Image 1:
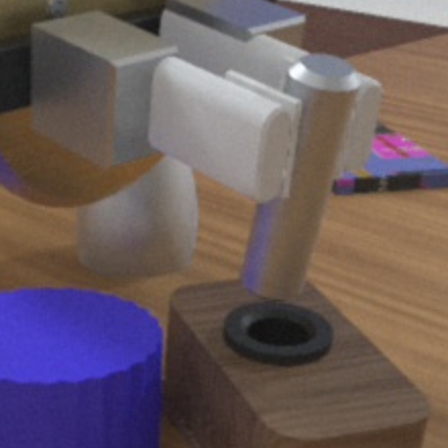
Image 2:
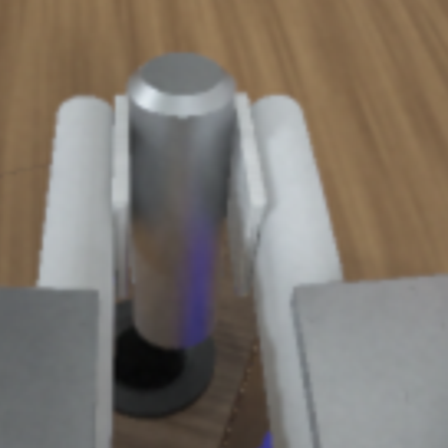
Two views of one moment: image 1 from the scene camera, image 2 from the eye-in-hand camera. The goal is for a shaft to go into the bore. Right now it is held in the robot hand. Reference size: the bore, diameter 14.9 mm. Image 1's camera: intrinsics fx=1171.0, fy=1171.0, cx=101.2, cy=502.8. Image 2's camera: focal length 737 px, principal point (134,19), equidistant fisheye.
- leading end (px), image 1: (269,287)
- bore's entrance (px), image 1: (278,327)
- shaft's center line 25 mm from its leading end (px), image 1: (295,188)
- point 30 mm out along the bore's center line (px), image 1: (295,206)
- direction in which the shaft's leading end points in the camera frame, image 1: [-0.12, 0.72, 0.69]
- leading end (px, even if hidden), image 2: (175,321)
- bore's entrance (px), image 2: (147,352)
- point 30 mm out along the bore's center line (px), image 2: (146,263)
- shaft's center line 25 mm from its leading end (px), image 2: (178,220)
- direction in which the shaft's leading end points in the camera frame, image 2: [0.02, 0.88, 0.47]
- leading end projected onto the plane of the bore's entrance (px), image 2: (173,352)
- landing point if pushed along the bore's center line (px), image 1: (263,333)

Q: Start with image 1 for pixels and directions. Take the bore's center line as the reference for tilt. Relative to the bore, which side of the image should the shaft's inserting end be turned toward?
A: Right

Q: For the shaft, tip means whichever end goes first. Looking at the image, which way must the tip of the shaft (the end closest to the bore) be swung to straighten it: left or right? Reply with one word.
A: right

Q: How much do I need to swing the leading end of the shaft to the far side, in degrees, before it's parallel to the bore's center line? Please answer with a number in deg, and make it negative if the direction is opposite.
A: -5

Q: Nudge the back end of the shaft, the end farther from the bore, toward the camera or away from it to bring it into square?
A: Away from it

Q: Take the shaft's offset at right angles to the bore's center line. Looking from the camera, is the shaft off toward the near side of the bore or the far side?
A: Near side
